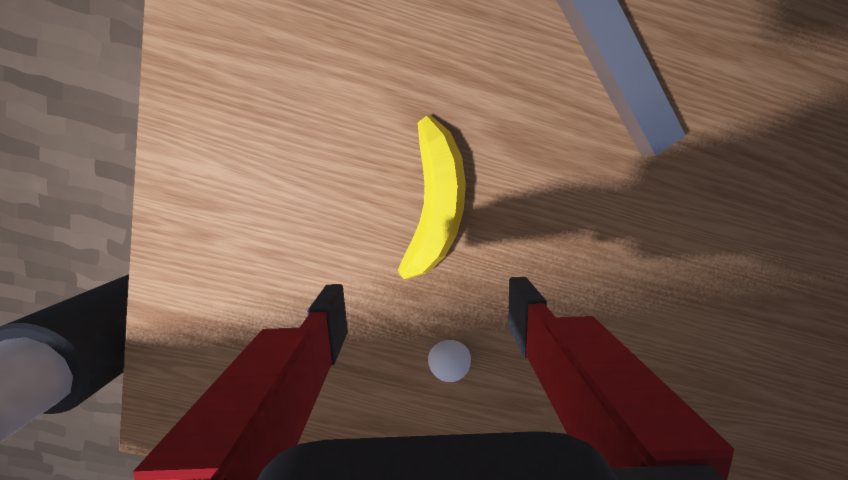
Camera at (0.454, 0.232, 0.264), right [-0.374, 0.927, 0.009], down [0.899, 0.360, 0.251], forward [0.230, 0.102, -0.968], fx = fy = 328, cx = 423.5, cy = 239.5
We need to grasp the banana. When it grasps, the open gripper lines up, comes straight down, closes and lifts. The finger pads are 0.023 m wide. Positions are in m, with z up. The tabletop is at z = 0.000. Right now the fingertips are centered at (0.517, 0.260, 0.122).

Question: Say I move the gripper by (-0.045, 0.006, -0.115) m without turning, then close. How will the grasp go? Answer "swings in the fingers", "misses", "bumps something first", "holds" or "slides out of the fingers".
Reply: holds

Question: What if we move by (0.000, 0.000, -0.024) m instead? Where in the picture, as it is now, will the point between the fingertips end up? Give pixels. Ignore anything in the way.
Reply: (426, 286)

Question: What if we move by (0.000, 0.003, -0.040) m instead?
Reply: (430, 277)

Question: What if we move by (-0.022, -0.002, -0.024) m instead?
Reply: (438, 248)

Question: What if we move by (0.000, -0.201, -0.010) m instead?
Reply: (4, 140)
